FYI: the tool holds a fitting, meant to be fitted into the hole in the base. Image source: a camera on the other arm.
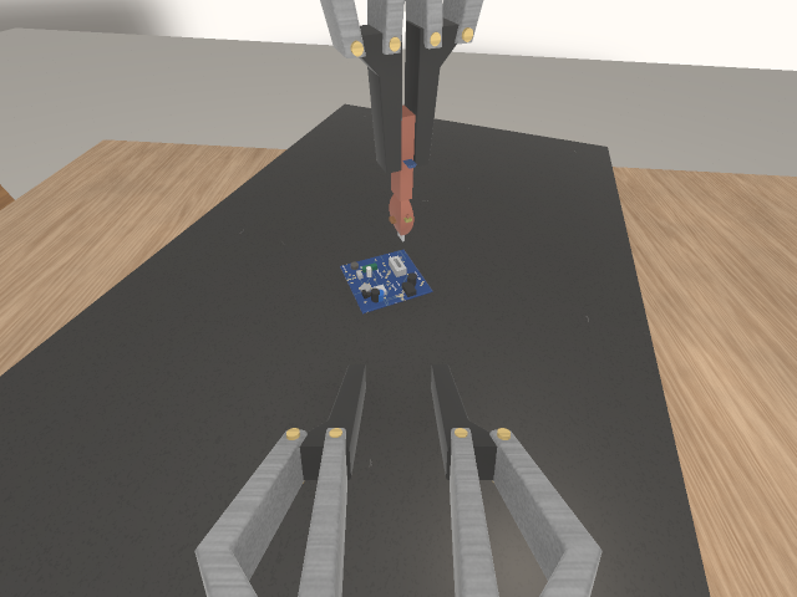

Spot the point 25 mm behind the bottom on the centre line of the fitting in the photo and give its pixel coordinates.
(401, 205)
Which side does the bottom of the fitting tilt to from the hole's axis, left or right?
Right
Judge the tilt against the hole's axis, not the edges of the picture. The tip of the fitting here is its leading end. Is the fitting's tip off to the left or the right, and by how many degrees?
The right, 2°
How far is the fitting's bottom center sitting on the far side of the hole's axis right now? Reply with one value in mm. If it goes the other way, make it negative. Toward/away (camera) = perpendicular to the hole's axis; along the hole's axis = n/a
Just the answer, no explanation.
-0.2
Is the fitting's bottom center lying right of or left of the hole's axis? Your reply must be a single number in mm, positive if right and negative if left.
1.6
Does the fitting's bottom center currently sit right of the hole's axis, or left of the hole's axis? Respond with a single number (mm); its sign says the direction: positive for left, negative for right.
-1.6
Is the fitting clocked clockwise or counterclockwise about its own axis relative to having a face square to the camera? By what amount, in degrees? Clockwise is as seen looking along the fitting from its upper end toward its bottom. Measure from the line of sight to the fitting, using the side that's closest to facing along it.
Unclear from this view: somewhere between 3° counterclockwise and 39° counterclockwise. I'd look again from closer, or from another side.
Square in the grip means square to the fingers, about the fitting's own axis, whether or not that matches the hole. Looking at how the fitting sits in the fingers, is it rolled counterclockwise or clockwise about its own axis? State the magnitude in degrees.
Can't tell exactly from this view: somewhere between 32° clockwise and 4° counterclockwise. I'd look again from closer, or from another side.
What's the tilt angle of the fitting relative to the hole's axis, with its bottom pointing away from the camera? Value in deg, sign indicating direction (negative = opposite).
2
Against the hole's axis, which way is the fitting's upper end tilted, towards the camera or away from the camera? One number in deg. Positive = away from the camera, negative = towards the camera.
-2
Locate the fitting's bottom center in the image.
(401, 237)
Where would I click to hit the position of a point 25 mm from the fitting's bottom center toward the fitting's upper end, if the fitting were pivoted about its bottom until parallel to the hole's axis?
(402, 204)
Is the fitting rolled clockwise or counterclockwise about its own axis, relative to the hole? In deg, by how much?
Can't tell exactly from this view: somewhere between 17° clockwise and 19° counterclockwise. I'd look again from closer, or from another side.
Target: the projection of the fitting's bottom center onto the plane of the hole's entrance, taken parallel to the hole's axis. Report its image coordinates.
(399, 263)
